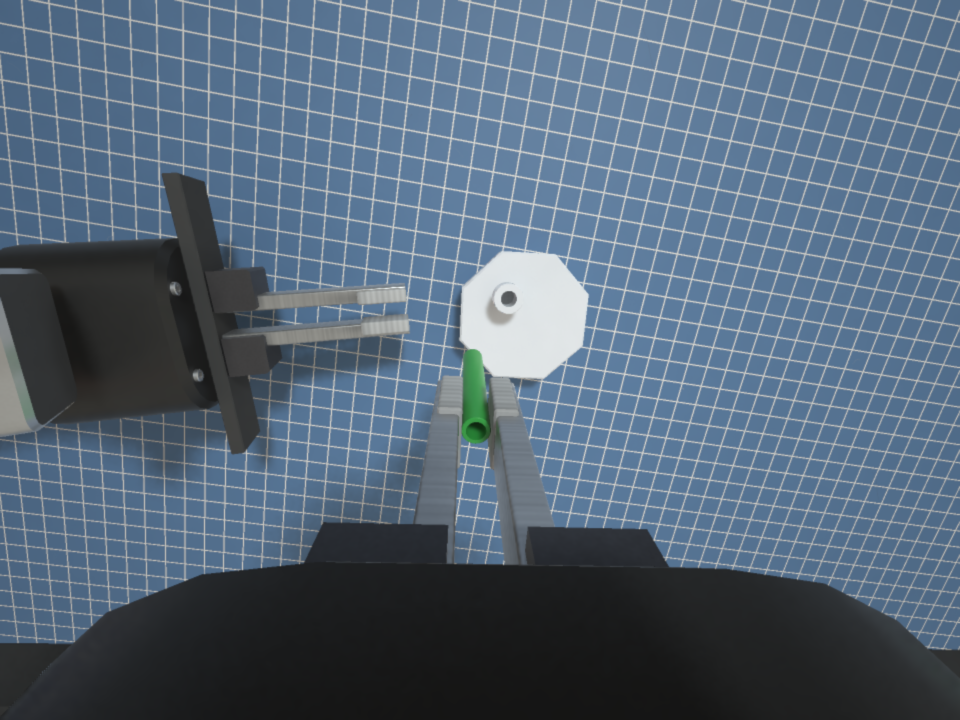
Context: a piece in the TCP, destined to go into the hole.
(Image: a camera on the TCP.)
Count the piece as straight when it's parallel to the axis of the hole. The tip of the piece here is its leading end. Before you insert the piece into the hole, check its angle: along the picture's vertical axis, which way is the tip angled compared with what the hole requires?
Up

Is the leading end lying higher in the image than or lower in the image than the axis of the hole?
Lower

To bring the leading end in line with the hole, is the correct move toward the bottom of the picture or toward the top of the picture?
Up
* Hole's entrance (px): (508, 299)
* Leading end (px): (472, 358)
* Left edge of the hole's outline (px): (500, 299)
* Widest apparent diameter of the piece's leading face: 19 px
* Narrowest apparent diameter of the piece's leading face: 18 px
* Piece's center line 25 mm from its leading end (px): (473, 382)
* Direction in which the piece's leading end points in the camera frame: [-0.03, -0.32, 0.95]
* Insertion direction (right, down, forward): [-0.03, -0.24, 0.97]

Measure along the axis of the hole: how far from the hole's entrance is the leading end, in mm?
Unclear from nearly end-on: about 36 to 57 mm. A side view would help.
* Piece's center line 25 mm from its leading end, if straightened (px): (473, 376)
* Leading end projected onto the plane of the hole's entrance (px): (471, 336)
